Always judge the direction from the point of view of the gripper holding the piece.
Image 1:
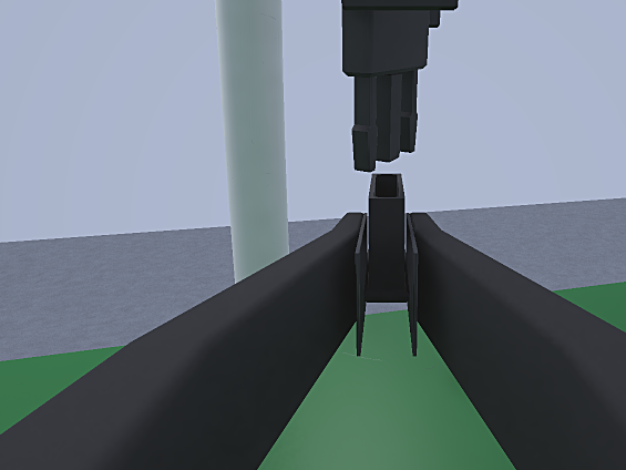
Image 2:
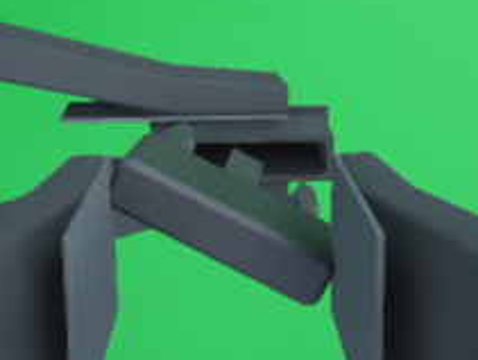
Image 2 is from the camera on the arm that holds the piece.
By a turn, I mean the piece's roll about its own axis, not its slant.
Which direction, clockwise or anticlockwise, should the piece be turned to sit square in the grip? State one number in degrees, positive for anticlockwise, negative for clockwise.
+27
